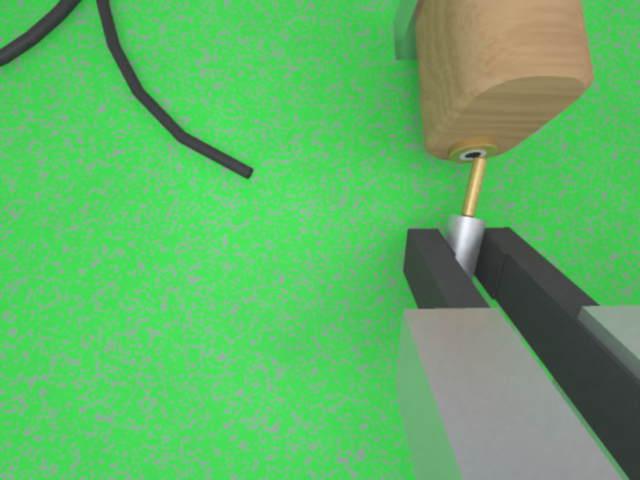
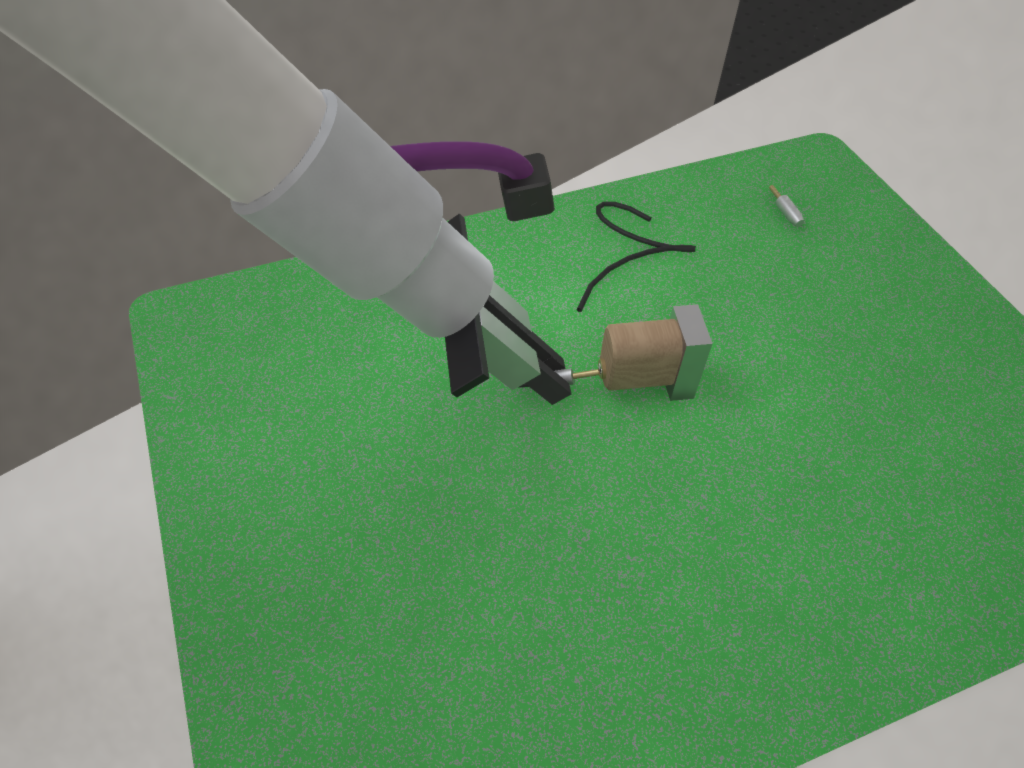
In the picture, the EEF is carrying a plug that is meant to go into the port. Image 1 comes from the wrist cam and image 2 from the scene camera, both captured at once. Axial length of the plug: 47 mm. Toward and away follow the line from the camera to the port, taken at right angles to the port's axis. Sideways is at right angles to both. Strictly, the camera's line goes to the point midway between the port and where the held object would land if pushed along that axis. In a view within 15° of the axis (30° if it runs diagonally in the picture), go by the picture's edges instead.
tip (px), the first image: x=480, y=157
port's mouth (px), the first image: x=472, y=155
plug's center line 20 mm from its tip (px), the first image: x=465, y=223
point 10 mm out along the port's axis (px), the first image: x=476, y=187
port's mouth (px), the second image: x=600, y=368
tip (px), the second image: x=599, y=372
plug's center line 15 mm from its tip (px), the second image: x=577, y=375
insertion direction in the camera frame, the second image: [0.99, -0.09, 0.10]
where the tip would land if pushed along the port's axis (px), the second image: x=600, y=371
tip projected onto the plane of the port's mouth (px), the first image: x=480, y=155
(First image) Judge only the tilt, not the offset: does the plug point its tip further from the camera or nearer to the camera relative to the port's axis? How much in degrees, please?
12.4° nearer
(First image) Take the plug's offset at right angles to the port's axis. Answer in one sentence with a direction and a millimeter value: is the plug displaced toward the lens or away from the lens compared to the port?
It is displaced 1.2 mm away from the lens.
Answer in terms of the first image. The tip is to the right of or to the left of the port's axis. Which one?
right
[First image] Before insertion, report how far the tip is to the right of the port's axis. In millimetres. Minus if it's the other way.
+2.0
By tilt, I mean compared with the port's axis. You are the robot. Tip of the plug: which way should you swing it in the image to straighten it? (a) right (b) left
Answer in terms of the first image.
b
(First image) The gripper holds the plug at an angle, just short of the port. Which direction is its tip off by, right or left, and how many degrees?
Right, 17.3 degrees
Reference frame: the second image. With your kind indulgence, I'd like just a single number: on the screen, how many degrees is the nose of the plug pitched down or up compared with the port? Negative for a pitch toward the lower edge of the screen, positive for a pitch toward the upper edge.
+3.8°
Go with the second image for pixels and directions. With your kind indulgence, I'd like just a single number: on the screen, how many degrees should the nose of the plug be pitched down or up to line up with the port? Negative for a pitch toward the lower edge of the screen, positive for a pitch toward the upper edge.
-3.8°
